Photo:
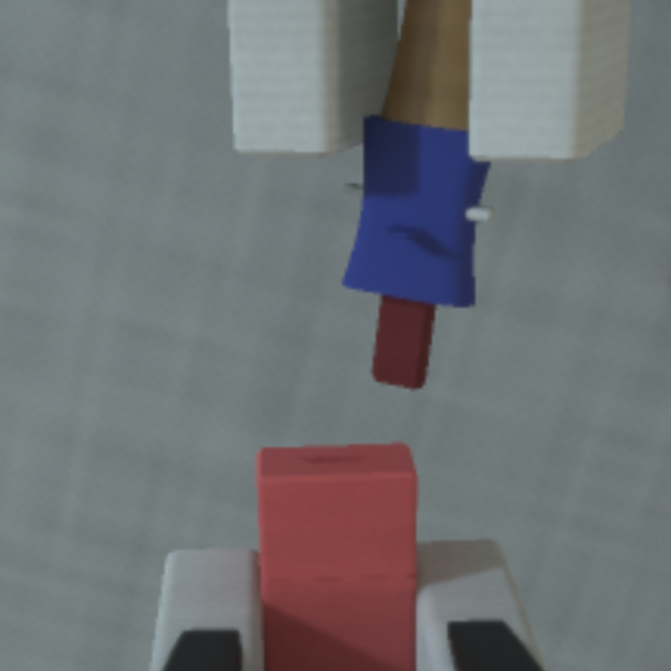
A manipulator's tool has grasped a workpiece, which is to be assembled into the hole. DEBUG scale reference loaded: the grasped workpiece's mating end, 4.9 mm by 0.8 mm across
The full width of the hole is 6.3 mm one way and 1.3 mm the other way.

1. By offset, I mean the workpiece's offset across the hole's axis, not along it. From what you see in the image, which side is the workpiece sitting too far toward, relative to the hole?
The right
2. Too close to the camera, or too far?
Too far.
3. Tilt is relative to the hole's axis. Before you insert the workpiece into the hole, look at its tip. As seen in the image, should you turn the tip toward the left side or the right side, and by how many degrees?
The right side, 7.4 degrees
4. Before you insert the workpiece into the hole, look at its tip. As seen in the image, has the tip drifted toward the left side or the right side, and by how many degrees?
The left side, 7.4 degrees
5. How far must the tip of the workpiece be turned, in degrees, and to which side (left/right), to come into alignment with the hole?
7.4 degrees, right
